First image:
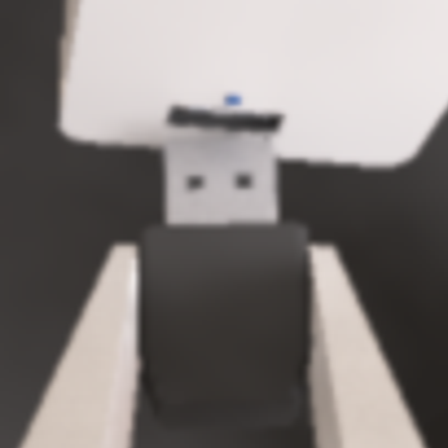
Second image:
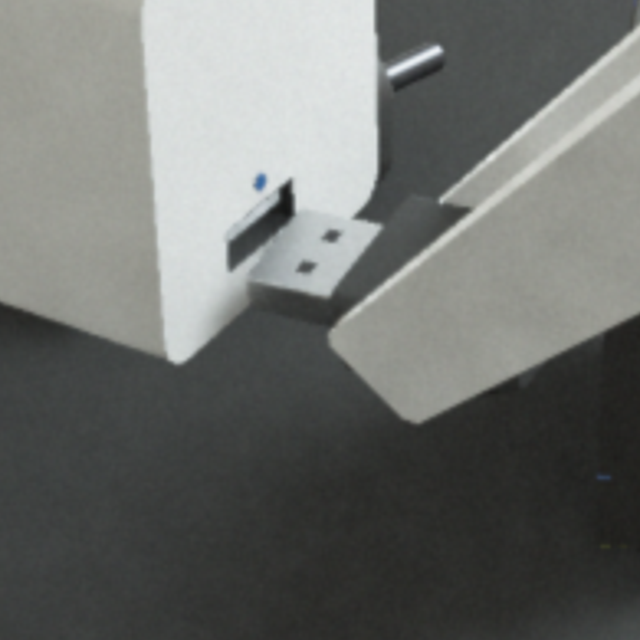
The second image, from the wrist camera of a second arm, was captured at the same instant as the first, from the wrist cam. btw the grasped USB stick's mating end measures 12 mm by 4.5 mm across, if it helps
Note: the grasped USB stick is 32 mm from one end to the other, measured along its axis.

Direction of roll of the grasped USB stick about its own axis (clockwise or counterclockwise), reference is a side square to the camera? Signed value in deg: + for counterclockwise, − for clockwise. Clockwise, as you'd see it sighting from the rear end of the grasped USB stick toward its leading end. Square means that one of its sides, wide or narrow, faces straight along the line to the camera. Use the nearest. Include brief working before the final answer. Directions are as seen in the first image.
Across its leading end, its midline runs from (165, 148) to (272, 146)
Square to the camera, that would run from (165, 148) to (272, 145)
So it's rolled about 1° clockwise
Answer: -1
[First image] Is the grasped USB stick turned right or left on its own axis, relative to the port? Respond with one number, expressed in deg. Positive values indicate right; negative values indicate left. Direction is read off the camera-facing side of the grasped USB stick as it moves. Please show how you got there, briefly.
Across its leading end, its midline runs from (165, 148) to (272, 146)
Matched to the port, that would run from (166, 143) to (271, 150)
So it's rolled about 10° left
Answer: -10
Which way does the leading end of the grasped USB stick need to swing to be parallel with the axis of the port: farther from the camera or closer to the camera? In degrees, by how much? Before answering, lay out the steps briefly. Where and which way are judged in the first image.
If it were straight, the grasped USB stick would be seen about 65° from end-on
It's seen about 60° from end-on
Its rear end leans 65 - 60 = 5° closer to the camera, so its leading end points farther from the camera
Answer: closer, 5°
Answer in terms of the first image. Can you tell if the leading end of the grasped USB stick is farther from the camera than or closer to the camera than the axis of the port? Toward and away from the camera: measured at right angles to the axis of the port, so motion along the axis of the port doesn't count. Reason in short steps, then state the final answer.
The first image: leading end at (219, 147), port at (225, 119)
The second image: leading end at (276, 257), port at (260, 224)
Let g be the gap along the axis, d the offset away from the first image's camera, and s the offset to the right in the first image
s ≈ -0.6 mm
In the first image it looks 3.1 mm out along the axis: 0.9 g + 0.44 d = 3.1
In the second image it looks 2.8 mm across the axis (down is positive): 0.69 d - 0.73 s = 2.8
Solving: g = 1.8 mm, d = 3.4 mm
Answer: farther
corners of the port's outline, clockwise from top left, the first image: (173, 105), (283, 114), (274, 133), (167, 123)
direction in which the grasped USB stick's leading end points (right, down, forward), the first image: [-0.03, -0.91, 0.42]
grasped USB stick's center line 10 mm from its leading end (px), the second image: (359, 276)
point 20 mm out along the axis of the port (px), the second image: (427, 279)
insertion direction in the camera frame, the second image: [-0.89, -0.32, 0.33]
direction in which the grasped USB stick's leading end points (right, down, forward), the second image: [-0.90, -0.24, 0.37]
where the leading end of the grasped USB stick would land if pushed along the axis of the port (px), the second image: (261, 252)
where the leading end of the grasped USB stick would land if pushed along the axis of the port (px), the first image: (219, 132)
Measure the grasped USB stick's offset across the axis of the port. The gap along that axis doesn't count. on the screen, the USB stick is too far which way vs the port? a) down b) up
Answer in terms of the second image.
a
